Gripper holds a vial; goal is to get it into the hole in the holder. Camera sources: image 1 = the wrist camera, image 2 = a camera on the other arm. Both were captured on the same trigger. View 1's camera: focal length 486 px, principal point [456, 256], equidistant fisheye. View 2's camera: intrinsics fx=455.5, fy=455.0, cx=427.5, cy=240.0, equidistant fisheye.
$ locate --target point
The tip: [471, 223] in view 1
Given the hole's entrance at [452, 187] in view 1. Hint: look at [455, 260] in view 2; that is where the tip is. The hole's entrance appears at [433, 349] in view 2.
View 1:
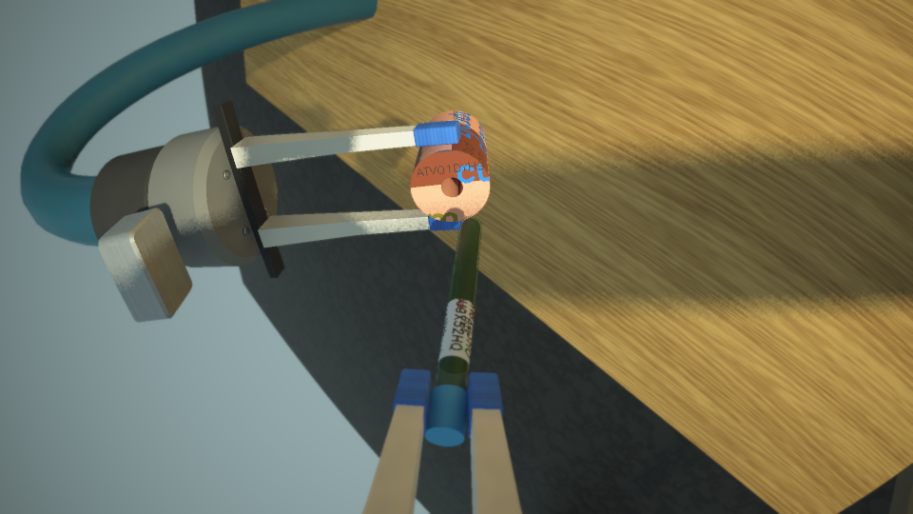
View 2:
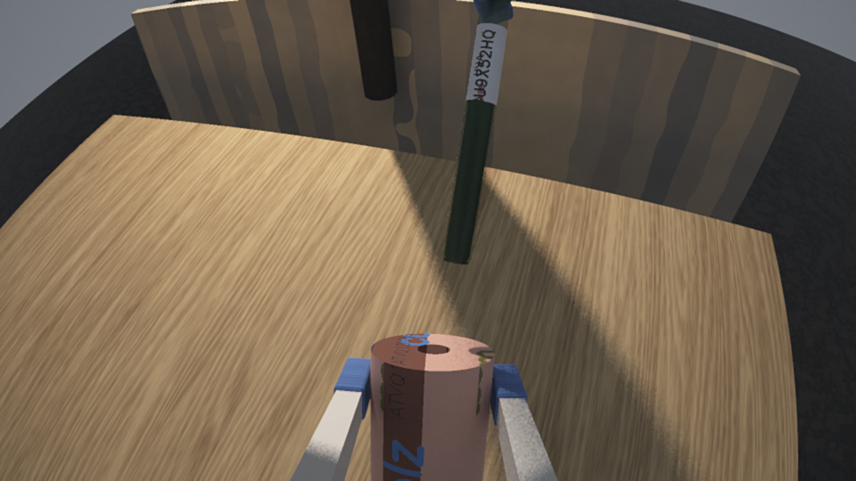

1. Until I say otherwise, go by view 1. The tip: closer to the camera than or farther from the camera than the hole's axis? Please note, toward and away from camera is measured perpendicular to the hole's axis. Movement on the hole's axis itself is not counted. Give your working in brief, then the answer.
View 1: tip at [471, 223], hole at [452, 187]
View 2: tip at [455, 260], hole at [433, 349]
Let g be the gap along the axis, d the offset away from view 1's camera, and s the offset to the right in view 1
s ≈ 8.7 mm
In view 1 it looks 14.2 mm out along the axis: 0.42 g + 0.91 d - 0.04 s = 14.2
In view 2 it looks 26.6 mm out along the axis: 0.95 g - 0.04 d + 0.29 s = 26.6
Solving: g = 25.5 mm, d = 4.2 mm
=> farther

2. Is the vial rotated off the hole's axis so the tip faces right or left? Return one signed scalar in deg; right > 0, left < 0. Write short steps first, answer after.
Tip at [471, 223]
50 mm back along its center line: [460, 313]
If it were straight, that would be at [471, 299]
The difference has a component of 10.7 px left
At about 3.07 px/mm, that's 10.7 / 3.07 = 3.5 mm
Its rear end leans asin(3.5 / 50) = 4° that way, so its tip points right
=> 4

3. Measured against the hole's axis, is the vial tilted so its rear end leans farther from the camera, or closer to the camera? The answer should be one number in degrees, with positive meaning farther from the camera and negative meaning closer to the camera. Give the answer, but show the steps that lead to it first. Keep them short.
If it were straight, the vial would be seen about 29° from end-on
It's seen about 36° from end-on
Its rear end leans 36 - 29 = 7° farther from the camera, so its tip points closer to the camera
=> 7

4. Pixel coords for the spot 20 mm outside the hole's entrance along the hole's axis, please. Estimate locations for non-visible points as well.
[450, 207]

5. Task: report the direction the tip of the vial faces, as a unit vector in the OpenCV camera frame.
[0.10, -0.64, 0.76]

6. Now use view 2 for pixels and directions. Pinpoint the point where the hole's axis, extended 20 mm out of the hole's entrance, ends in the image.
[436, 282]

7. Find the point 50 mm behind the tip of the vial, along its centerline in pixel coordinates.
[482, 95]

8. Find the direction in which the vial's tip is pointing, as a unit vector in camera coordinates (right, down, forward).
[-0.15, 0.98, 0.15]

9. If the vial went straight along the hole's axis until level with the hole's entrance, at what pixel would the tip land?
[451, 342]

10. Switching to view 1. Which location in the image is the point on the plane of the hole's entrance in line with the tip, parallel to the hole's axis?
[471, 196]
